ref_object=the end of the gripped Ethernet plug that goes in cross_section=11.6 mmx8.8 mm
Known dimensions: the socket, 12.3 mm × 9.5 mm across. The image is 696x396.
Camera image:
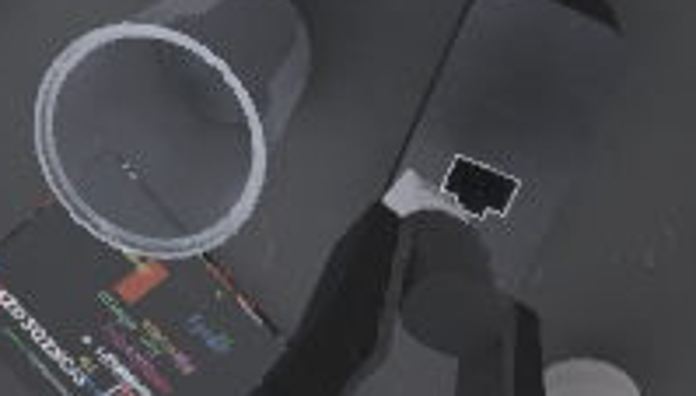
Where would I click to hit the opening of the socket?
(480, 185)
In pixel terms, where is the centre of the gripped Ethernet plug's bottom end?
(422, 200)
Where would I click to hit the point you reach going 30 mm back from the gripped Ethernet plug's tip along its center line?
(451, 304)
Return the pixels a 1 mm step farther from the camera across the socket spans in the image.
5.0
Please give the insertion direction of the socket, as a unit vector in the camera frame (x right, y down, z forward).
[-0.01, -0.32, 0.95]
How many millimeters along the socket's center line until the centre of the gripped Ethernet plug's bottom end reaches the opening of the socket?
19.5 mm
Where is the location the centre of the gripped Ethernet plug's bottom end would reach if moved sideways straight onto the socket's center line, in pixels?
(475, 232)
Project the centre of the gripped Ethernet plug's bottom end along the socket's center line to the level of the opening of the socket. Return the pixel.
(432, 156)
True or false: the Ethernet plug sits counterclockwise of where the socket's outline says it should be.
False.
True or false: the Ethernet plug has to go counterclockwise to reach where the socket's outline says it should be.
True.
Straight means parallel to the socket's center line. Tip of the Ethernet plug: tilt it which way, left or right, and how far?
13° to the right
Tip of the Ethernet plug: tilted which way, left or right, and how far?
13° to the left
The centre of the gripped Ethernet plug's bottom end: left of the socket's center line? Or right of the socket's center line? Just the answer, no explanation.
left
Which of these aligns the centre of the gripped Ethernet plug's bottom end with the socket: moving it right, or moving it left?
right
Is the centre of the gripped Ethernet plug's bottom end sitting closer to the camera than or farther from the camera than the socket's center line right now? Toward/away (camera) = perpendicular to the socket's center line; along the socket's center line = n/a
closer
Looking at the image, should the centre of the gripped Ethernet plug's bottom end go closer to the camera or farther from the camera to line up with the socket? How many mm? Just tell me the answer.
farther, 4.1 mm
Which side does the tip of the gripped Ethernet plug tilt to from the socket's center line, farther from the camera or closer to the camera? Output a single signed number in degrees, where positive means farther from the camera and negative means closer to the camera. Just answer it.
-3
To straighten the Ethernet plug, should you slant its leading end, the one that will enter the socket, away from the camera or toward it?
away
